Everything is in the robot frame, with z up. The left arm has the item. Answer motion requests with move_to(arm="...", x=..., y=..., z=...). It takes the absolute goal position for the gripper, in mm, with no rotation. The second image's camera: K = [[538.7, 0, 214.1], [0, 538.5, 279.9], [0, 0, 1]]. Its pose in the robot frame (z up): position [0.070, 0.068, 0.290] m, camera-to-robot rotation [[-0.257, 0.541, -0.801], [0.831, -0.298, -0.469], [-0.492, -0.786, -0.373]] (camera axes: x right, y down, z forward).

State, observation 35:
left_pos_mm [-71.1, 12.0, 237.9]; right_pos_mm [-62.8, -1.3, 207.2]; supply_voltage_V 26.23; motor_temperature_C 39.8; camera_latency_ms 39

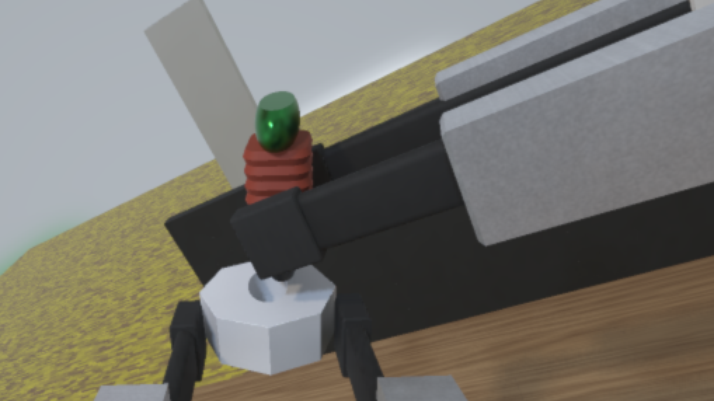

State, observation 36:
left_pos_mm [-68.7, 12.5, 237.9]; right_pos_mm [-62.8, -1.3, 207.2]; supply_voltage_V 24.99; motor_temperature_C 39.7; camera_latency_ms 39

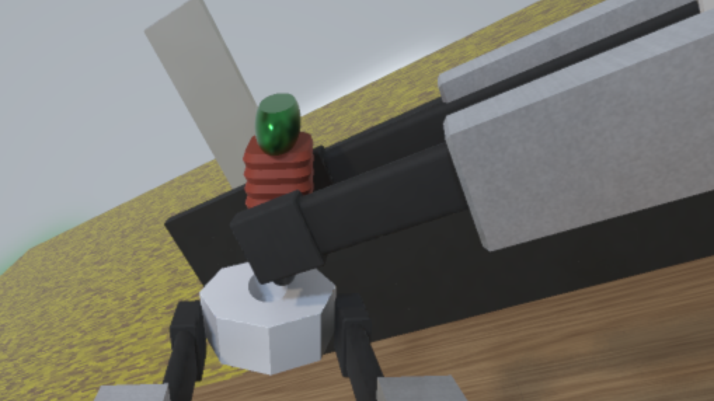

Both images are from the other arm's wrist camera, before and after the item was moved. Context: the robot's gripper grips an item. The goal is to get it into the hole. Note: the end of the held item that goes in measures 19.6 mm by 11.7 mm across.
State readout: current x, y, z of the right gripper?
[-62.8, -1.3, 207.2]
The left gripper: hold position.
move_to(arm="left", x=-68.7, y=12.5, z=237.9)
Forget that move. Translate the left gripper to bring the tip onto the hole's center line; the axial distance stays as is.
move_to(arm="left", x=-66.5, y=8.5, z=239.9)
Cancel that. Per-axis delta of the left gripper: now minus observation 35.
[2.4, 0.5, 0.0]
